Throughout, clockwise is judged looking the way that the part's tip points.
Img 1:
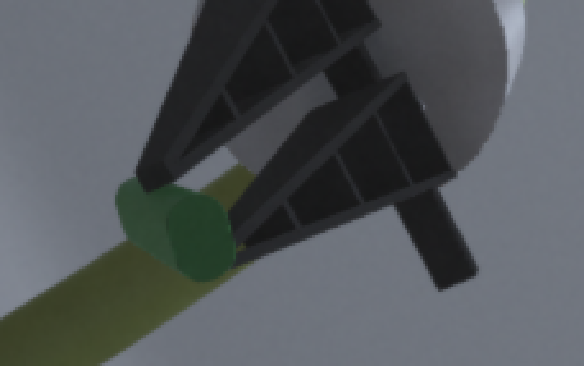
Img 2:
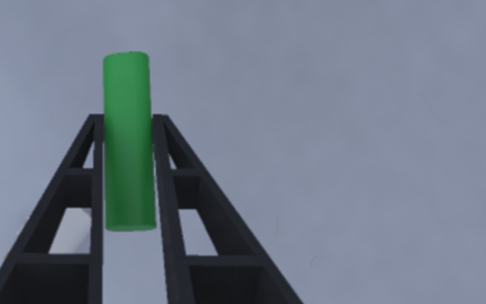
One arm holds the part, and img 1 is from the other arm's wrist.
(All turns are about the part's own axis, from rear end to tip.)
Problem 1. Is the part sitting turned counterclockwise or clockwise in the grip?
counterclockwise
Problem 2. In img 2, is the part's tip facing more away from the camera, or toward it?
away
